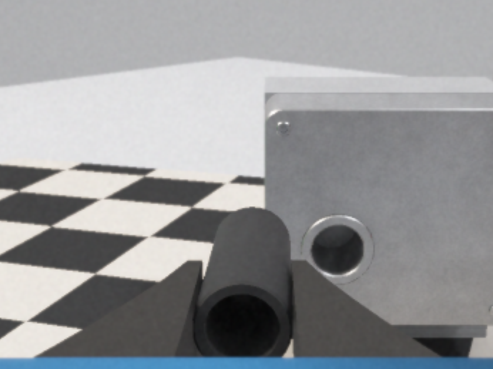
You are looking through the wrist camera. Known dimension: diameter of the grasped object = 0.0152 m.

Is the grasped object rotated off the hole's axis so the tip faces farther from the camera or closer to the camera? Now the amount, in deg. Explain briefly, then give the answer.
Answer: Tip at [252, 243]
30 mm back along its center line: [246, 292]
If it were straight, that would be at [249, 300]
The difference has a component of 8.3 px closer to the camera
At about 5.51 px/mm, that's 8.3 / 5.51 = 1.5 mm
Its back end leans asin(1.5 / 30) = 3° that way, so its tip points farther from the camera
Answer: Farther, 3°
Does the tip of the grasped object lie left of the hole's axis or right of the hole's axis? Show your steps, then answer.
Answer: Tip at [252, 243], hole at [337, 251]
Gap along the axis ≈ 77.4 mm
Pushed straight in, it lands at [257, 156]
Its miss has a component of 69.4 px left
Scale that way ≈ 3.46 px/mm
Offset = 69.4 / 3.46 = 20.1 mm
Answer: Left
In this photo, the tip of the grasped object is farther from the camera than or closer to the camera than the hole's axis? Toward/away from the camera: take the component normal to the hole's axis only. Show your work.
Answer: Tip at [252, 243], hole at [337, 251]
Gap along the axis ≈ 77.4 mm
Pushed straight in, it lands at [257, 156]
Its miss has a component of 103.1 px closer to the camera
Scale that way ≈ 3.34 px/mm
Offset = 103.1 / 3.34 = 30.9 mm
Answer: Closer
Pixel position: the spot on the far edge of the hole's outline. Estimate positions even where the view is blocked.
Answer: [340, 275]
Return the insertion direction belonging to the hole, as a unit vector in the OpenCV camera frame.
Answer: [0.00, -0.38, 0.93]
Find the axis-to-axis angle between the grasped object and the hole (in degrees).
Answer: 3°
